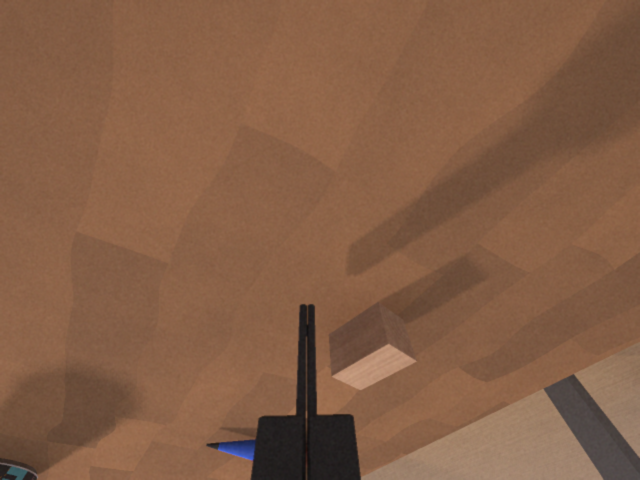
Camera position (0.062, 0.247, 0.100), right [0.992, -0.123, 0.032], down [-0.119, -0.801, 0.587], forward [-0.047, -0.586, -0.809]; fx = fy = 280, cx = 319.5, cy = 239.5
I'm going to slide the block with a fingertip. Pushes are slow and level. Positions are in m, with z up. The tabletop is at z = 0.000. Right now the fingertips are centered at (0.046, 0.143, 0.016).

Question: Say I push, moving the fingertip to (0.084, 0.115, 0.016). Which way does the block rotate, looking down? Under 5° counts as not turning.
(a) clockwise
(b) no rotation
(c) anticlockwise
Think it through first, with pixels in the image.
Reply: The push goes from (307, 316) to (388, 344).
In the image, it goes mostly right.
The center of mass is at (369, 346). Projected to the push's height, it's at (370, 351).
The push's line passes above the center of mass.
Pushing right, above the center of mass, turns it clockwise.
Answer: a

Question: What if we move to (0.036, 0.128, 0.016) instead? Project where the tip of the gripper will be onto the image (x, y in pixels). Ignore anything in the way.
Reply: (291, 338)

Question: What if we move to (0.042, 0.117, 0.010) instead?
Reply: (307, 340)

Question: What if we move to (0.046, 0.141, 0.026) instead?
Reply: (307, 338)

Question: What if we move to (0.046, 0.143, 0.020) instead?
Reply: (307, 324)
